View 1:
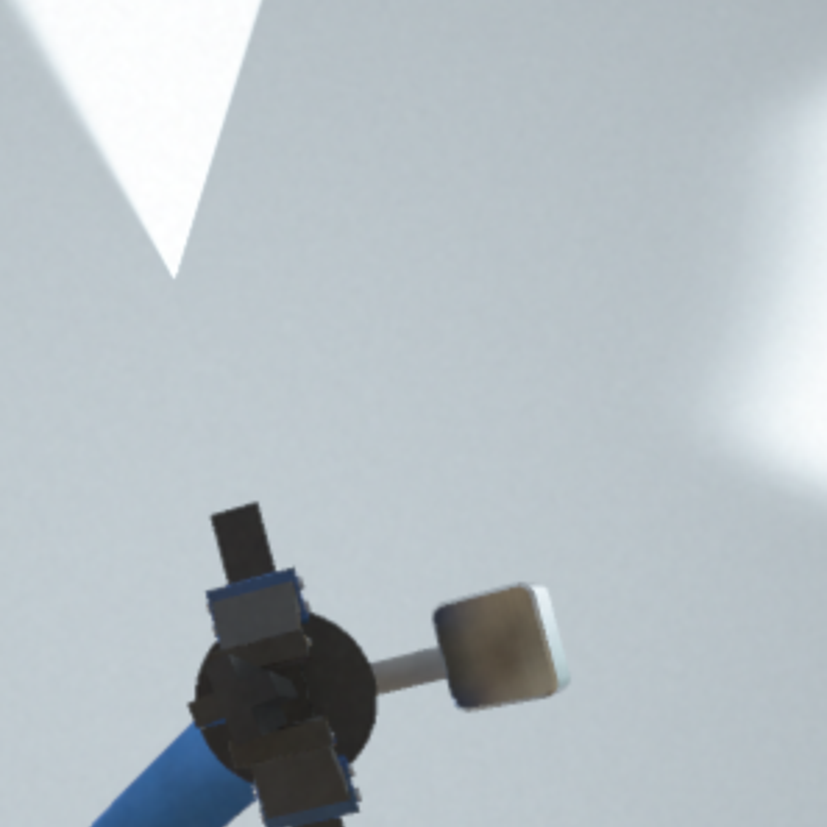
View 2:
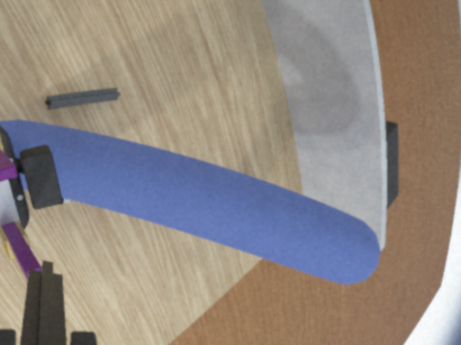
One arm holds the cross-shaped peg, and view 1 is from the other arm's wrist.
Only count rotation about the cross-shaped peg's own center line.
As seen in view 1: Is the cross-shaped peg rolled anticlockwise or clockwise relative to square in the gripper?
Anticlockwise

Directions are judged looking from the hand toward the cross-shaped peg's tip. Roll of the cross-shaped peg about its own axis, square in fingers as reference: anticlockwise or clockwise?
Clockwise

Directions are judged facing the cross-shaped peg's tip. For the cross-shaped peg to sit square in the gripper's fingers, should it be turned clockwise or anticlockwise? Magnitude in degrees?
8° clockwise

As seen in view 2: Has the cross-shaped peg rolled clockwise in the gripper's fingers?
Yes
